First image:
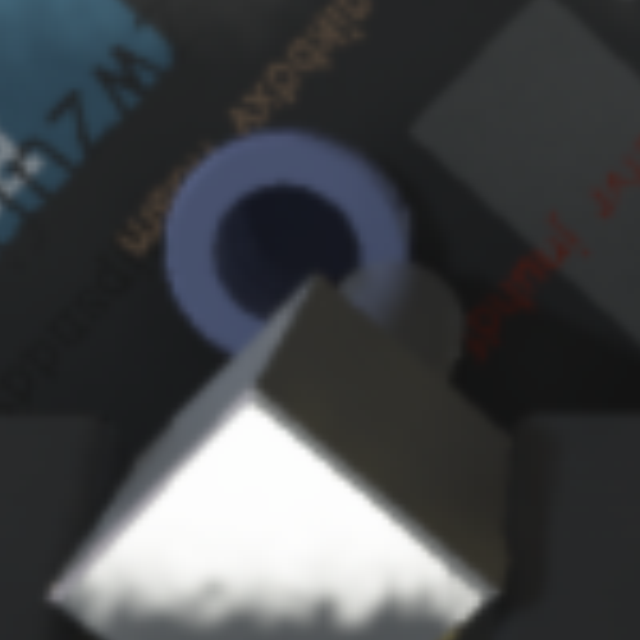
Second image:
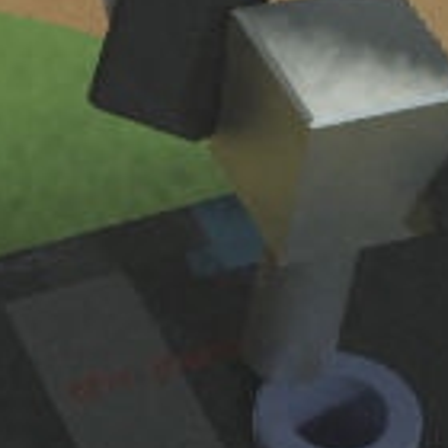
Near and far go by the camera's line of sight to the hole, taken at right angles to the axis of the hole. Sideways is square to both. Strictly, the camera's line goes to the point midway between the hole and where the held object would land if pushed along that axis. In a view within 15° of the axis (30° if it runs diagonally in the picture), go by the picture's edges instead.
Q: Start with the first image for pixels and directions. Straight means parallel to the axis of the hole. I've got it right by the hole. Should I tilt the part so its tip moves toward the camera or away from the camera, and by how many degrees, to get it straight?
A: Tip away from the camera, 4.6°
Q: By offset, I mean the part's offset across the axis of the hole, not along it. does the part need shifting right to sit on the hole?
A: no
